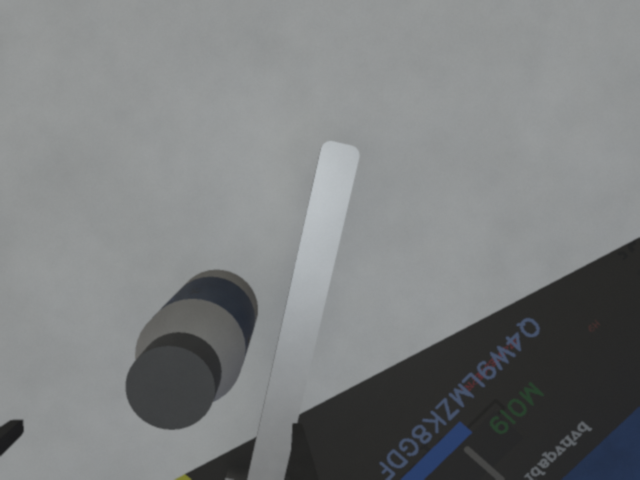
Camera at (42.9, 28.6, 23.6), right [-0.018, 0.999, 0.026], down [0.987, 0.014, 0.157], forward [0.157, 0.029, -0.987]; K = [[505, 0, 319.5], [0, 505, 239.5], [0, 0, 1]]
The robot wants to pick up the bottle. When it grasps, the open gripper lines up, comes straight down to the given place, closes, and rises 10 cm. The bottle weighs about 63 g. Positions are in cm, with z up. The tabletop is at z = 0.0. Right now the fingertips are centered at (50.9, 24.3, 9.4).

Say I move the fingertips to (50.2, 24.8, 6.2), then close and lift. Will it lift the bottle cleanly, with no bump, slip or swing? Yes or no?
Yes

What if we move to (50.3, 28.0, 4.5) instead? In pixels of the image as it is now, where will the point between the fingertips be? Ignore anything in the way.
(286, 349)

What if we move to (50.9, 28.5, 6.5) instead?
(299, 386)

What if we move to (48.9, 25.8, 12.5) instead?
(181, 416)

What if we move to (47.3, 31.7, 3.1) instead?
(378, 268)
